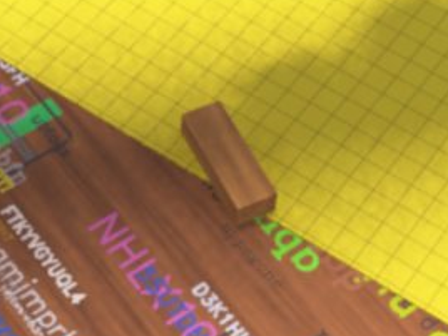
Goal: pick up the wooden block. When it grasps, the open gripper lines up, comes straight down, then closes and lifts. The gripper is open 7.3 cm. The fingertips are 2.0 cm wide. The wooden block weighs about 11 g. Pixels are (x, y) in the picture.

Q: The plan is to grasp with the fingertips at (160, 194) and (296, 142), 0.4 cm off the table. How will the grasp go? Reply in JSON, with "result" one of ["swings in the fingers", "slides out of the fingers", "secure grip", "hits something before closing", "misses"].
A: {"result": "secure grip"}
